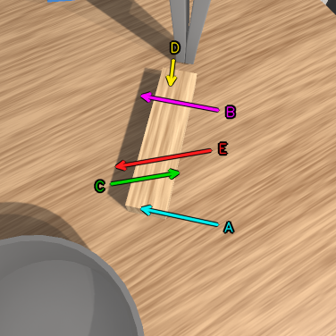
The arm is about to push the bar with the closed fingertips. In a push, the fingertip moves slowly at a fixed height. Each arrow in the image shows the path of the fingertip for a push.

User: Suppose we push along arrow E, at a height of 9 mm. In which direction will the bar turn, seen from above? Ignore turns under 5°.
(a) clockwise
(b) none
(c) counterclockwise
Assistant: a
